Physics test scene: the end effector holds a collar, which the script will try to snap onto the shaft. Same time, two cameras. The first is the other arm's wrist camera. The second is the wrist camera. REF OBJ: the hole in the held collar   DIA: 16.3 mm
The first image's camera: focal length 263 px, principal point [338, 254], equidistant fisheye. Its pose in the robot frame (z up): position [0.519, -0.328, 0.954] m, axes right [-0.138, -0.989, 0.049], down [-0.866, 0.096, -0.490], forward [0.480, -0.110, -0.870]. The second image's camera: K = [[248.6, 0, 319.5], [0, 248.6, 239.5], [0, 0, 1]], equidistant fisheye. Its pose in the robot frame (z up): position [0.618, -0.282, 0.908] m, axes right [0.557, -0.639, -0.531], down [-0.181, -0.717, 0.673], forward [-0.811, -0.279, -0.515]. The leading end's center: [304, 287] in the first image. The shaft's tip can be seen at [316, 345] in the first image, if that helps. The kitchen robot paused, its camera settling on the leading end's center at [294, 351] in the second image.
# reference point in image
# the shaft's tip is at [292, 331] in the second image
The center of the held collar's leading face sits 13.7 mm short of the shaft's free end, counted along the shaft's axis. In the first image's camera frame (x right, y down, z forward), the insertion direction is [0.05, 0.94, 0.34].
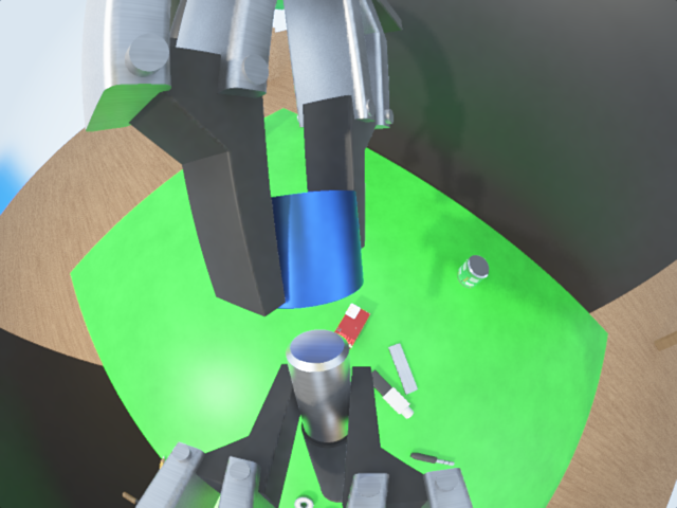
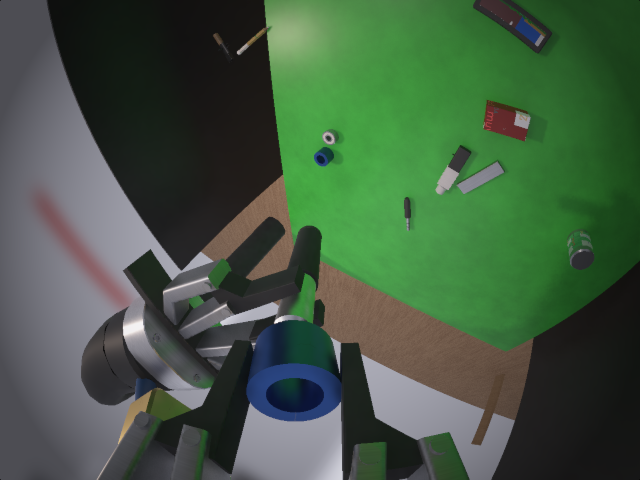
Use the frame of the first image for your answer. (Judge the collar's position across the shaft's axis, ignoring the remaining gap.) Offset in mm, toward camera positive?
-4.4 mm
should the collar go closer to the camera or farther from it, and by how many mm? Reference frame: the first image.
closer to the camera, 4.4 mm
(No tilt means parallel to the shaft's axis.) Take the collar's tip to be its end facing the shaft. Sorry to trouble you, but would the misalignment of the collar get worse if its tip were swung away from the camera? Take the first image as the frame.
No
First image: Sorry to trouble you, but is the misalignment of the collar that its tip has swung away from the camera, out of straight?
No
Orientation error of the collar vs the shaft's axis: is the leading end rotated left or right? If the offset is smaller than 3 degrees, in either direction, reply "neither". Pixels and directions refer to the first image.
neither
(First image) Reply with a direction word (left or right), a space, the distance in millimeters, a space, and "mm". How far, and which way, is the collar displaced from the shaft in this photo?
left 1.1 mm
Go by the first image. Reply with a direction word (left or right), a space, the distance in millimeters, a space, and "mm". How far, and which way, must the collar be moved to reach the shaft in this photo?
right 1.1 mm
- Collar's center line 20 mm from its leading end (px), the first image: [294, 199]
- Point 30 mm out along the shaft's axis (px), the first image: [303, 221]
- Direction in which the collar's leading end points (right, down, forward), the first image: [0.10, 0.98, 0.17]
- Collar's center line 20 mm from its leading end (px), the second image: [295, 395]
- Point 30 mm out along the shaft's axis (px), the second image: [281, 395]
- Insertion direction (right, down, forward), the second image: [0.03, -0.39, 0.92]
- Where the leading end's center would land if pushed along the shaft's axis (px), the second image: [298, 325]
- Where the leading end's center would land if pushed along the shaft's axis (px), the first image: [311, 335]
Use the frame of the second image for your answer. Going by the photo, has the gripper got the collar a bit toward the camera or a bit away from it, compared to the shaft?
A bit toward the camera, 4.1 mm.
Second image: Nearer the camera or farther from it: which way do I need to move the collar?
Farther from it.
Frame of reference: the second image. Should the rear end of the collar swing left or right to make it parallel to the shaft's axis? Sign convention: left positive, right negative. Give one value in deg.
5.5
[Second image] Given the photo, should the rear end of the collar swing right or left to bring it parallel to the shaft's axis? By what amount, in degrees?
Left, 5.5 degrees
